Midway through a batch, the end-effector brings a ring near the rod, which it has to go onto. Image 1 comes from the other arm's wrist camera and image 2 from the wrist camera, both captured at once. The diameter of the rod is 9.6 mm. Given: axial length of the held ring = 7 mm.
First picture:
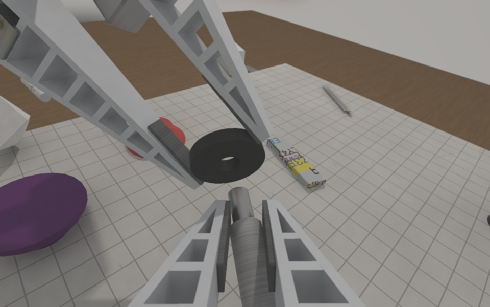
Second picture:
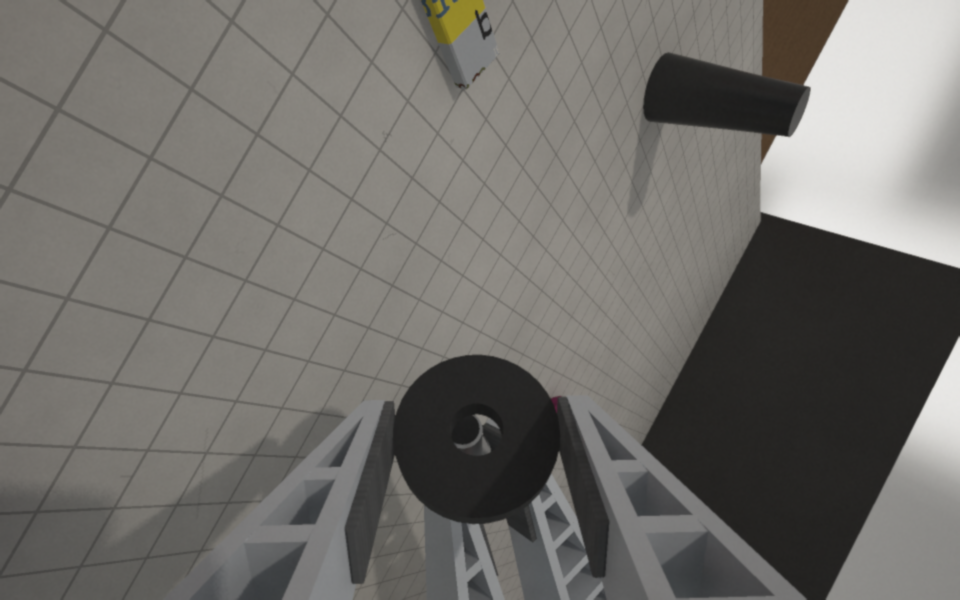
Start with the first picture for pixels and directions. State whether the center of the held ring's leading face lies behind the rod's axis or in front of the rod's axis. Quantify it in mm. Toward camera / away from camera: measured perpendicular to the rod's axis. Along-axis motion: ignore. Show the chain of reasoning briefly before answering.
The first picture: leading end at [228, 164], rod at [237, 191]
The second picture: leading end at [476, 439], rod at [462, 428]
Let g be the gap along the axis, d the offset away from the first picture's camera, and s the offset to the right in the first picture
s ≈ -1.4 mm
In the first picture it looks 13.2 mm out along the axis: 0.87 g - 0.49 d = 13.2
In the second picture it looks -2.6 mm out along the axis: 0.38 g + 0.79 d + 0.48 s = -2.6
Solving: g = 10.9 mm, d = -7.7 mm
=> in front, 7.7 mm

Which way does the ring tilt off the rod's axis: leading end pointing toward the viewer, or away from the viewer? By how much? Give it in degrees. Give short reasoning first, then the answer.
Leading end at [228, 164]
10 mm back along its center line: [225, 147]
If it were straight, that would be at [225, 147]
The difference has a component of 0.6 px toward the viewer
At about 1.3 px/mm, that's 0.6 / 1.3 = 0.5 mm
Its tail end leans asin(0.5 / 10) = 3° that way, so its leading end points away from the viewer
=> away, 3 degrees

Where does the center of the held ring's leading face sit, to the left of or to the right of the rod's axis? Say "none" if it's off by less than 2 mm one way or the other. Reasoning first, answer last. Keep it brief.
Leading end at [228, 164], rod at [237, 191]
Gap along the axis ≈ 10.8 mm
Pushed straight on, it lands at [233, 183]
Its miss has a component of 3.0 px to the left
Scale that way ≈ 2.22 px/mm
Offset = 3.0 / 2.22 = 1.4 mm
=> none

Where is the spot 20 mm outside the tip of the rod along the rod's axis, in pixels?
[230, 157]

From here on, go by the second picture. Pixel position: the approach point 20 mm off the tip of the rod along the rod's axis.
[460, 392]

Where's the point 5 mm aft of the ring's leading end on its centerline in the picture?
[476, 431]

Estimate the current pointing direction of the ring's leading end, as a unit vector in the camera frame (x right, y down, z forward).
[-0.02, 0.56, 0.83]

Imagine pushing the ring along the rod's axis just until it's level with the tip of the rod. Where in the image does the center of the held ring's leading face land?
[476, 455]

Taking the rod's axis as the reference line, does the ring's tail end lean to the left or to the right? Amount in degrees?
right, 1 degree
